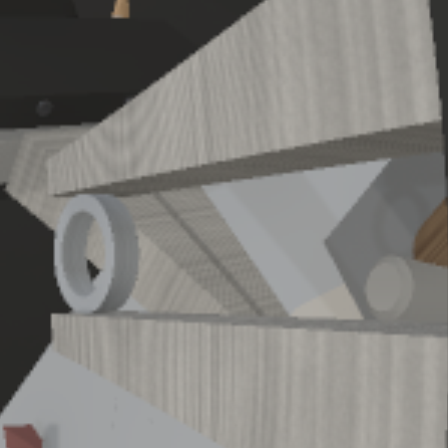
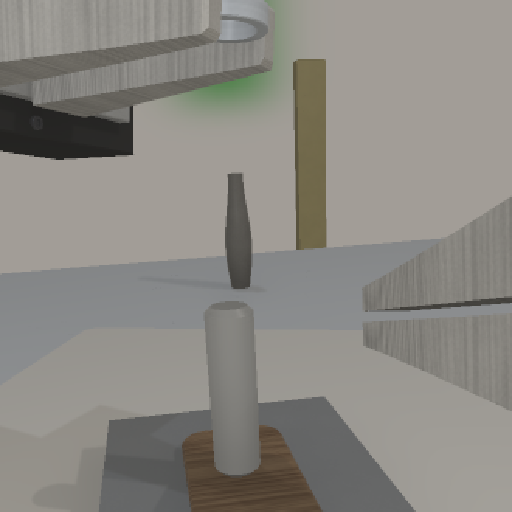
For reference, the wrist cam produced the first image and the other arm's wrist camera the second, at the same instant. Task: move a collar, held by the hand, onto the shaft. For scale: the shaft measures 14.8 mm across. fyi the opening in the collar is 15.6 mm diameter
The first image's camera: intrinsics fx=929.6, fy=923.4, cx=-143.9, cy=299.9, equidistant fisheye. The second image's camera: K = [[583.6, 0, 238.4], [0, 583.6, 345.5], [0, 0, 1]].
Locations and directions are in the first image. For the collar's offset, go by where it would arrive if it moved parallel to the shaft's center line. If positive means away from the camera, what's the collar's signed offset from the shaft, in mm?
+2.3 mm
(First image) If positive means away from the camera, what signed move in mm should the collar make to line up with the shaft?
-2.3 mm
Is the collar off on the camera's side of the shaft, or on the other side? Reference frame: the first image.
the other side
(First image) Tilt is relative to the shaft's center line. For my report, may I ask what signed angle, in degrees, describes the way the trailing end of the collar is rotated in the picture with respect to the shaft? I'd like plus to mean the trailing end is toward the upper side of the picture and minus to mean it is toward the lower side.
-8°
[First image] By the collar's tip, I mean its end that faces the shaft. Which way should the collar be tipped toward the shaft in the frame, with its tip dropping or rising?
dropping
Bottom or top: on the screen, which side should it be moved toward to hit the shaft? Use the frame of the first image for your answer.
top
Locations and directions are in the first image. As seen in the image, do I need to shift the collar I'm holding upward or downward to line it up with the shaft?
upward
